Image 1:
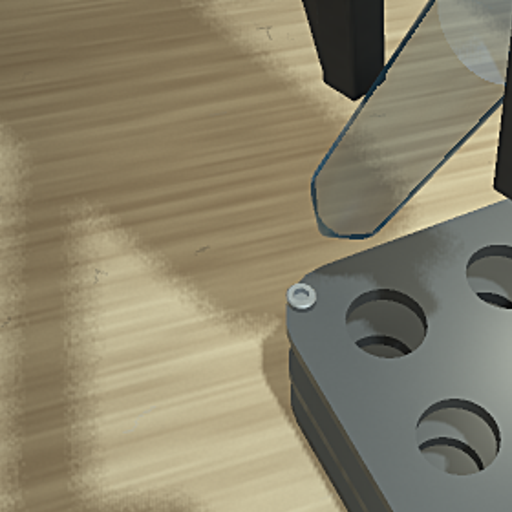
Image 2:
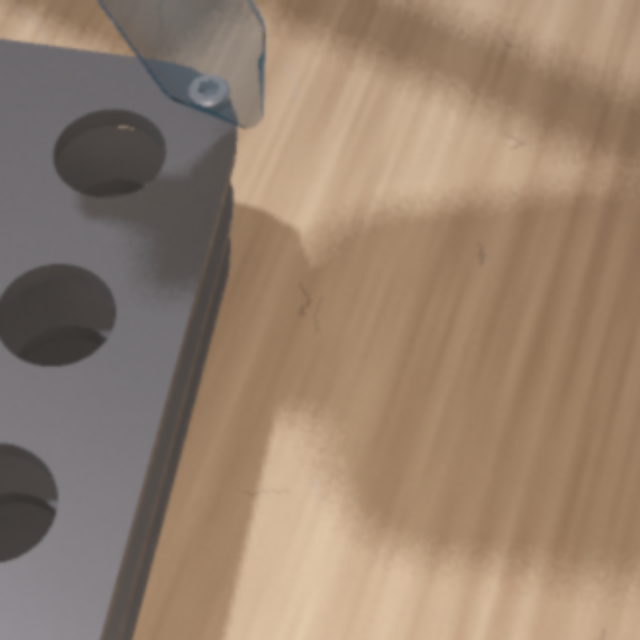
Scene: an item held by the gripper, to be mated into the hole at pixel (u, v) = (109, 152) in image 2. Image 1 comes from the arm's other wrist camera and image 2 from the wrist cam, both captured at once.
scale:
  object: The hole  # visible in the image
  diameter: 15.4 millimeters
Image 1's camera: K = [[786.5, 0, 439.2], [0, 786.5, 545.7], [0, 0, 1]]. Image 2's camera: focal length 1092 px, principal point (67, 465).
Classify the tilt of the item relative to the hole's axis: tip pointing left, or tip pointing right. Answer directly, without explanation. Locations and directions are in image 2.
Right
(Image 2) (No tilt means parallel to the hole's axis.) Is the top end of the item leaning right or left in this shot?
Left.
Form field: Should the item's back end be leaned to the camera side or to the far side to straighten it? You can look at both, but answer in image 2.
The back end should be leaned 2° to the far side.
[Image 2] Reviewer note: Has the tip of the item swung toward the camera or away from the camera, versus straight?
The tip has swung 2° away from the camera.
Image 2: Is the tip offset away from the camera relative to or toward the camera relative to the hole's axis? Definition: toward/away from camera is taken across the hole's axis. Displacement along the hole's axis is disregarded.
Toward
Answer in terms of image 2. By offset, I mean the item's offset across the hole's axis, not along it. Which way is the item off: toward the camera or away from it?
Toward the camera, 1.5 mm.
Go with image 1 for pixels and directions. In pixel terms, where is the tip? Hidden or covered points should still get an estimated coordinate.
(326, 227)
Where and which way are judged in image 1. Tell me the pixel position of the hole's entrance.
(386, 322)
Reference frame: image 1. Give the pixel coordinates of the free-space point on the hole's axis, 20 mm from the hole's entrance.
(396, 247)
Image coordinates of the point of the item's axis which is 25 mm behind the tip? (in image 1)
(378, 163)
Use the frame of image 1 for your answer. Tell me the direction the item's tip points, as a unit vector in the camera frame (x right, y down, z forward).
[-0.45, 0.04, 0.89]
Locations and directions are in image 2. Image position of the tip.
(250, 117)
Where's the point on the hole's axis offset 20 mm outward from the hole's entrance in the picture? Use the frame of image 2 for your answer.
(98, 37)
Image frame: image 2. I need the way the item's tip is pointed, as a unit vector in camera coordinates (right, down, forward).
[0.52, 0.35, 0.78]
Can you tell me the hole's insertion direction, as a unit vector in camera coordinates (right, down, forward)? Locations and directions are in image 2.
[0.10, 0.43, 0.90]
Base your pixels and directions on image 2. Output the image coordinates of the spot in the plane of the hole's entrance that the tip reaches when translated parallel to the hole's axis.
(248, 155)
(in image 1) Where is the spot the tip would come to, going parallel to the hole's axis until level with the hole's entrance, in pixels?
(326, 255)
